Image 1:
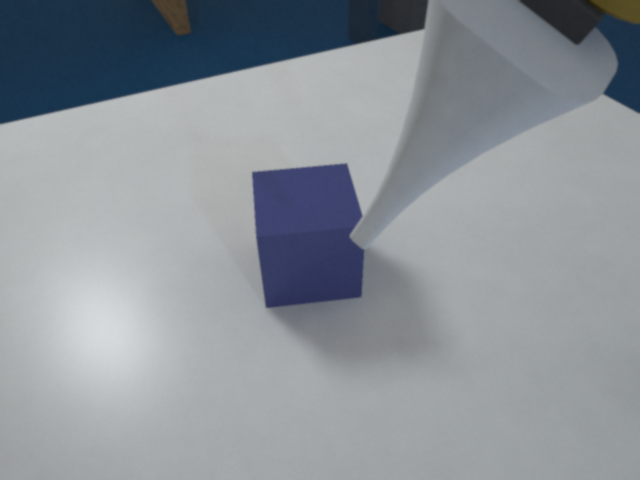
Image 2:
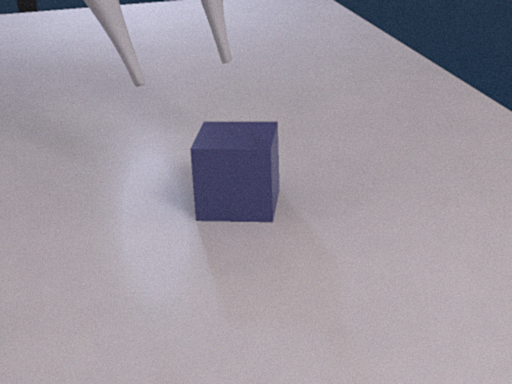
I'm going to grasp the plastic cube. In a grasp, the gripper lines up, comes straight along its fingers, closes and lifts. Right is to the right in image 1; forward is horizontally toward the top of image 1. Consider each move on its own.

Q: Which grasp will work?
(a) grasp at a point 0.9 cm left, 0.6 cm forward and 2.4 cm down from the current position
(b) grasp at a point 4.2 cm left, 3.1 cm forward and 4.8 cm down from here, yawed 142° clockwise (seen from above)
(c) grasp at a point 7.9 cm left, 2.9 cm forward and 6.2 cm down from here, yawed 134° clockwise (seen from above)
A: (b)

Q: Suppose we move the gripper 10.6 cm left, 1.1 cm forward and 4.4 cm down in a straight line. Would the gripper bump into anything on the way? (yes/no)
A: yes

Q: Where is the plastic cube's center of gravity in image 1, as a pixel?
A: (306, 234)

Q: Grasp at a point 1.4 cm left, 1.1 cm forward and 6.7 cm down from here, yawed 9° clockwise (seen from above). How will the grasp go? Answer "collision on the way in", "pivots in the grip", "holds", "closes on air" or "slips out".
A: slips out

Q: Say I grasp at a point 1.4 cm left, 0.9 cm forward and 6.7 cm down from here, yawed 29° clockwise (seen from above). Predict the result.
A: A finger catches its edge, and pushes it aside.

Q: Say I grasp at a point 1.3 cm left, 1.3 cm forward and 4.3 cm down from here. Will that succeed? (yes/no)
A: no
